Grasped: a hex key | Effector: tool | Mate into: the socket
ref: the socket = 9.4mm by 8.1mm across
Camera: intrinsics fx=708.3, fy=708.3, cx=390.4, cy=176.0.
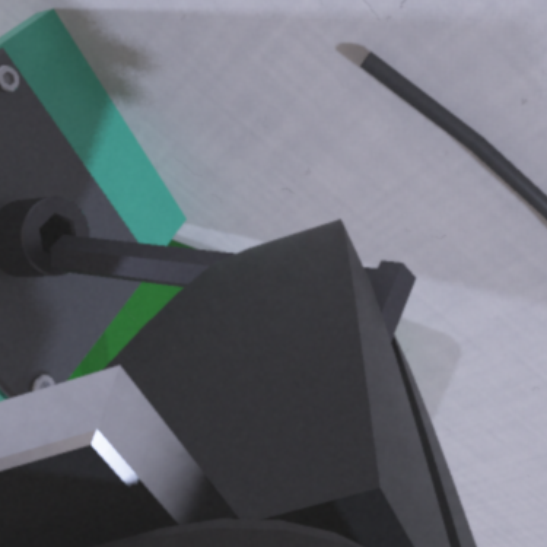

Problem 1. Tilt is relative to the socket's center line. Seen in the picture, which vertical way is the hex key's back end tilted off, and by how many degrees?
Down, 8°
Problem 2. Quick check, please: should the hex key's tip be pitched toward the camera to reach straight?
No
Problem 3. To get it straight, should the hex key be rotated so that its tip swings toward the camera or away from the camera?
Away from the camera
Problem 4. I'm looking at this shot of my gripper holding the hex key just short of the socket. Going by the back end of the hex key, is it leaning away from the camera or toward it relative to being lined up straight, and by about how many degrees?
Away from the camera, 6°
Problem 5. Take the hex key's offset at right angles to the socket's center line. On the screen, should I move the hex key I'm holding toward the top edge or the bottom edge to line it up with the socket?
top
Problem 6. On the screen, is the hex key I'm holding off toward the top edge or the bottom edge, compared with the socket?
bottom
